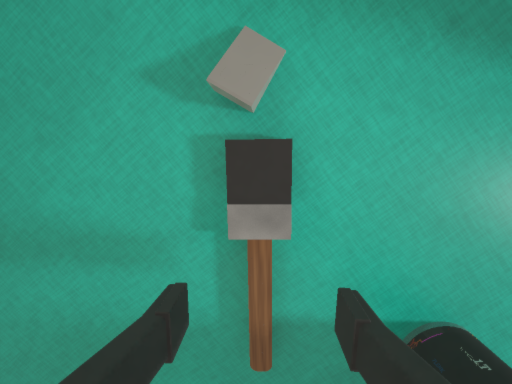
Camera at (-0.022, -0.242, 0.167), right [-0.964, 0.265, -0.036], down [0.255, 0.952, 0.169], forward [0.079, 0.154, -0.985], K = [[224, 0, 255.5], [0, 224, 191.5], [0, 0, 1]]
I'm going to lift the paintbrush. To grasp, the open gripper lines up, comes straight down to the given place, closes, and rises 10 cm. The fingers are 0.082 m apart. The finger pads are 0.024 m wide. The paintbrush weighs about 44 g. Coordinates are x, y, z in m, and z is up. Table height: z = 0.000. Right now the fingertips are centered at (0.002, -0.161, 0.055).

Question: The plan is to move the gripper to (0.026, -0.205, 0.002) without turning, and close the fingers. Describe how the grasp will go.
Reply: A finger hits the paintbrush on the way in.

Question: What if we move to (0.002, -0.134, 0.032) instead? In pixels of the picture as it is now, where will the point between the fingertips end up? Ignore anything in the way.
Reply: (272, 318)
